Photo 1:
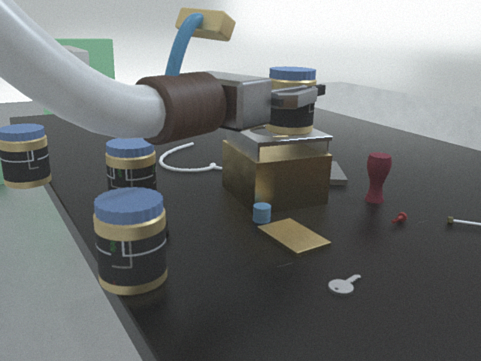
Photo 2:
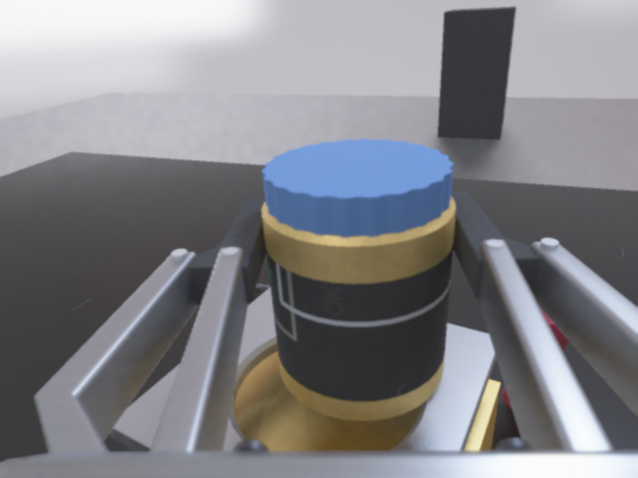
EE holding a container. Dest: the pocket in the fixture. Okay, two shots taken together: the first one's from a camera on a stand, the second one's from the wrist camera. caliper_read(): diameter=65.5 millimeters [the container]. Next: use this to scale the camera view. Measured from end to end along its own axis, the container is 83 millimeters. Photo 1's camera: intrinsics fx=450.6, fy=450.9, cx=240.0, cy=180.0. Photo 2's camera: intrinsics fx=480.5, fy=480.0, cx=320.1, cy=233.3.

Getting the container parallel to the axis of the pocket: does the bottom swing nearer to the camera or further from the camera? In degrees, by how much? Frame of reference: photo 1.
0 deg
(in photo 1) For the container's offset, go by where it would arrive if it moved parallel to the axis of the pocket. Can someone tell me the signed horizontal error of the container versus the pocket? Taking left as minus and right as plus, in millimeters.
+18.3 mm
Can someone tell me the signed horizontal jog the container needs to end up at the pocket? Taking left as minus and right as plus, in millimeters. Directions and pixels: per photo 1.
-18.3 mm
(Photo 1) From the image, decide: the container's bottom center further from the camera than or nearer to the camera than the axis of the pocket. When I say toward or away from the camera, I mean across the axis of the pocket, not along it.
further
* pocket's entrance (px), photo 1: (275, 130)
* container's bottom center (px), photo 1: (288, 130)
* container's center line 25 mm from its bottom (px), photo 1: (290, 112)
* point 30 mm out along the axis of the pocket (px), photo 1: (276, 108)
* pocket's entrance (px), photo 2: (326, 384)
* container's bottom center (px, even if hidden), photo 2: (360, 361)
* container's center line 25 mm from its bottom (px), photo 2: (359, 310)
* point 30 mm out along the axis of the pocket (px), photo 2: (322, 320)
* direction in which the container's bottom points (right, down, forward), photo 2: [0.05, 0.90, 0.43]
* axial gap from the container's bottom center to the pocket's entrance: 0.1 mm
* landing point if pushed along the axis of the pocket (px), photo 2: (360, 361)
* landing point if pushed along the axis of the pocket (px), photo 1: (288, 130)
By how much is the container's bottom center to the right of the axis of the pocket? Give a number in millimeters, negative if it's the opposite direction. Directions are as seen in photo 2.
13.9
